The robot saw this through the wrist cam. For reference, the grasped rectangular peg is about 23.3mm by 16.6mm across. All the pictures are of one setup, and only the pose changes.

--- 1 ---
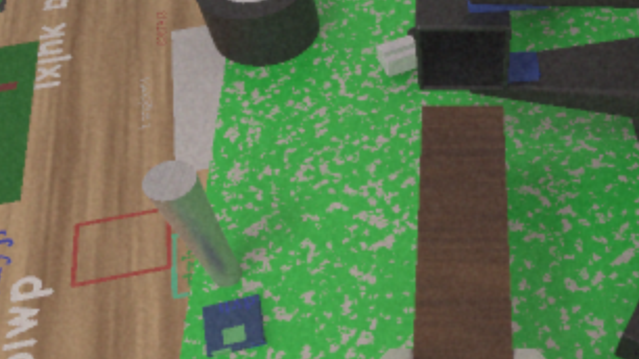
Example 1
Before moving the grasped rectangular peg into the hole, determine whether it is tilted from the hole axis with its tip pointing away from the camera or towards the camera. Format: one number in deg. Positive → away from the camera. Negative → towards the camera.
0

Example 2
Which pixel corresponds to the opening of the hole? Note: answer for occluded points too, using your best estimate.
[462, 61]

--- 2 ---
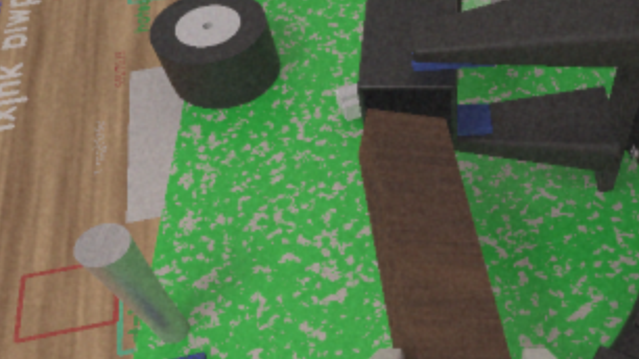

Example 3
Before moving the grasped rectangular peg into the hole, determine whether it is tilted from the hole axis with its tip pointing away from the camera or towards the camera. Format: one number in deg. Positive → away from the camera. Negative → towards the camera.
2

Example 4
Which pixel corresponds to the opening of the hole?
[409, 118]
